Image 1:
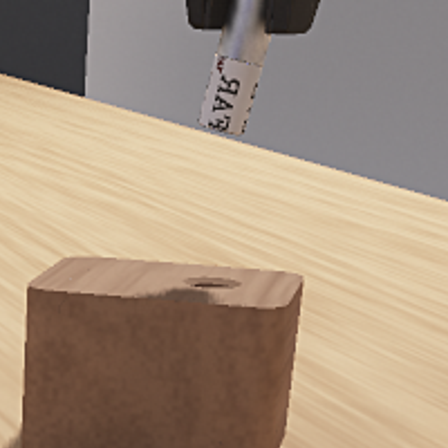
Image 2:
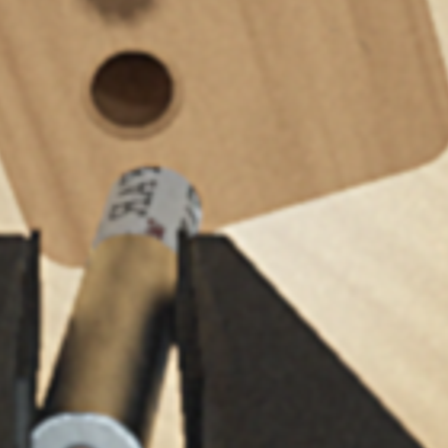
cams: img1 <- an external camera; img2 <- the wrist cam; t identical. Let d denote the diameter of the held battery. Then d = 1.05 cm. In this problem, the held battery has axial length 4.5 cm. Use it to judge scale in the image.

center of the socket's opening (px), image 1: (212, 282)
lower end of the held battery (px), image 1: (220, 129)
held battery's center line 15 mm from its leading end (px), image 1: (240, 56)
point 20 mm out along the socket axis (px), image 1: (220, 189)
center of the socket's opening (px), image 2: (132, 92)
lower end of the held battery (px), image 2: (154, 206)
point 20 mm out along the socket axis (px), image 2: (134, 153)
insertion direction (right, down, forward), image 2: [0.00, -0.38, 0.93]
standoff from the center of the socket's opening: 32 mm
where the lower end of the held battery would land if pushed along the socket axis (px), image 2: (148, 100)
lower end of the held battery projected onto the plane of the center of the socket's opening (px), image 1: (206, 280)
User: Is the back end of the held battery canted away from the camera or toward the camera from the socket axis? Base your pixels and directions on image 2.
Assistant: away
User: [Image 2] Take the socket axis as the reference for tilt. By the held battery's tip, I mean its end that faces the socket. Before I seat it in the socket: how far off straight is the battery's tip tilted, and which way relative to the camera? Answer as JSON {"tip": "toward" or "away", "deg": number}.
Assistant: {"tip": "toward", "deg": 5}
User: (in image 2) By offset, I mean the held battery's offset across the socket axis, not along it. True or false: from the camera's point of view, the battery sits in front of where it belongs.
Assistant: False
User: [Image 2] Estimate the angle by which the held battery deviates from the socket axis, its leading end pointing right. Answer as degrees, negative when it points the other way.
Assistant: 10
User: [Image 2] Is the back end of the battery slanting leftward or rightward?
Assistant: It slants leftward.
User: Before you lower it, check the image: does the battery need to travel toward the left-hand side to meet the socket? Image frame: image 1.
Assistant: No
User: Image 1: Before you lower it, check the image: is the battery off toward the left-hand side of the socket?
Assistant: Yes
